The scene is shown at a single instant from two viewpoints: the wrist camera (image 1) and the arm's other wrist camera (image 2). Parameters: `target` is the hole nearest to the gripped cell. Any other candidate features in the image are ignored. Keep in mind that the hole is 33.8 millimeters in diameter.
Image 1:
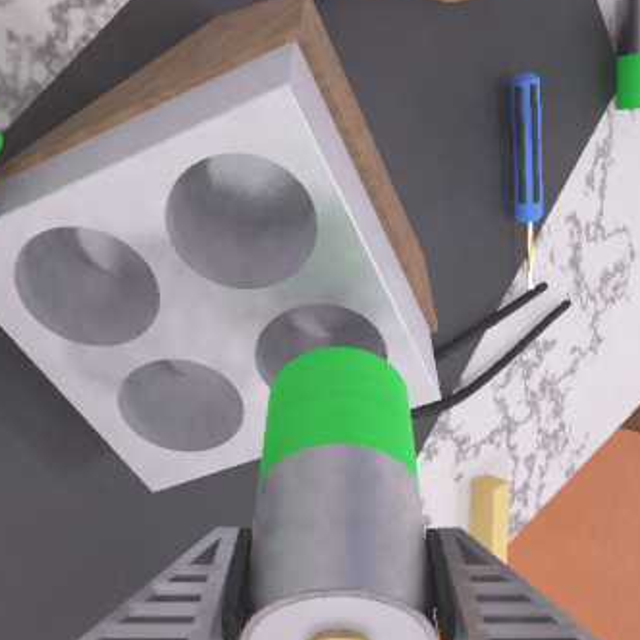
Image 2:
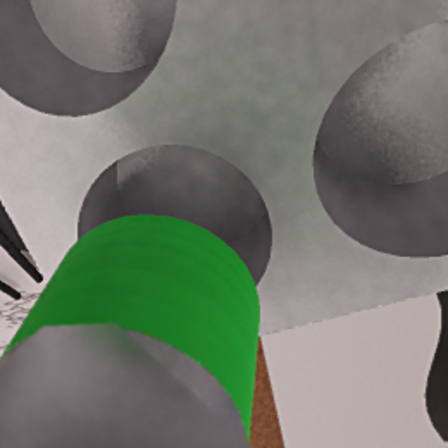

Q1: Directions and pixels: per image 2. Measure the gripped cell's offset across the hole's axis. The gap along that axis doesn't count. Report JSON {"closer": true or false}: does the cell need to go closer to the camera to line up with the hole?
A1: {"closer": true}
